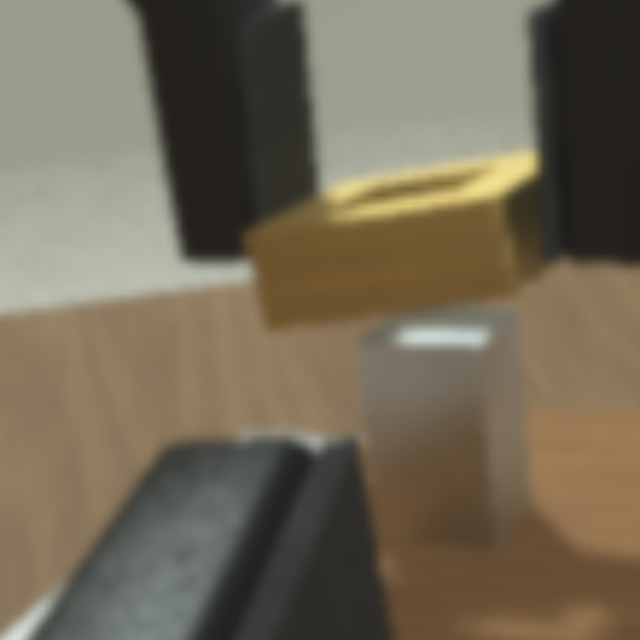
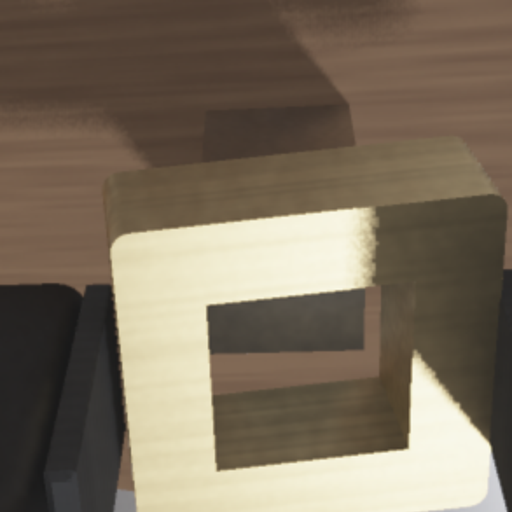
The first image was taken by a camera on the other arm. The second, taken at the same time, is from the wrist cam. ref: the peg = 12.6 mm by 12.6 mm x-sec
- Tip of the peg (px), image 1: (438, 324)
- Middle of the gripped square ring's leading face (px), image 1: (432, 283)
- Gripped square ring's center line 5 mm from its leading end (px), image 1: (422, 233)
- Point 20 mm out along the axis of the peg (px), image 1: (423, 123)
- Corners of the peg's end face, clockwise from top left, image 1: (356, 342), (400, 305), (518, 307), (480, 344)
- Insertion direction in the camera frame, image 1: [0.04, 0.93, 0.37]
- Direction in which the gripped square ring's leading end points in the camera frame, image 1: [0.18, 0.94, 0.30]
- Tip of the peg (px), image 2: (282, 283)
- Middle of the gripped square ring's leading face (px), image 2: (287, 309)
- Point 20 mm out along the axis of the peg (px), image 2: (288, 429)
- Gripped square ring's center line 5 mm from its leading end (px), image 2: (300, 345)
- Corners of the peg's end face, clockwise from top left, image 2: (197, 212), (365, 206), (364, 350), (205, 354)
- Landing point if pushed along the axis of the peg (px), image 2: (286, 283)
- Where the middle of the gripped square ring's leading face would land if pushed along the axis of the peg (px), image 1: (436, 324)
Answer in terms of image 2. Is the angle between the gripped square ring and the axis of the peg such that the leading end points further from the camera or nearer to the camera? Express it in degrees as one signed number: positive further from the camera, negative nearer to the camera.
-2
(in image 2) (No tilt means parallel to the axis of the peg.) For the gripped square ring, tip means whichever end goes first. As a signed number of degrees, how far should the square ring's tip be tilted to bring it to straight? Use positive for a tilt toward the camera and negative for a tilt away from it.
-2°
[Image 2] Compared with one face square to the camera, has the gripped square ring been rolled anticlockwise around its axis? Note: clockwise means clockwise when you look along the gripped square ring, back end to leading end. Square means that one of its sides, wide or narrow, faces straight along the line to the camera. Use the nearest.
No
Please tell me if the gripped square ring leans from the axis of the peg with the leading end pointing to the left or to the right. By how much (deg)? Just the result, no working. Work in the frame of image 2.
Left, 9 degrees
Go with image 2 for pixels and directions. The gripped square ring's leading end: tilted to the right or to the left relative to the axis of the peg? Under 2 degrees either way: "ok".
Left
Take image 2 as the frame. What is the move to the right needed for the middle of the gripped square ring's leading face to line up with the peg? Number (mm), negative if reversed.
0
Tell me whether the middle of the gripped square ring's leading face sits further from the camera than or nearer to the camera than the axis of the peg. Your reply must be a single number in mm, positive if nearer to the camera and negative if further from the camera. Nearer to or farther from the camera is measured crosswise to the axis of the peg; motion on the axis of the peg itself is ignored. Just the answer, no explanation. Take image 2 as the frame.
0
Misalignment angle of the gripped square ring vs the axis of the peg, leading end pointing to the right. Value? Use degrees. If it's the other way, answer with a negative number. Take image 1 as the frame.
7
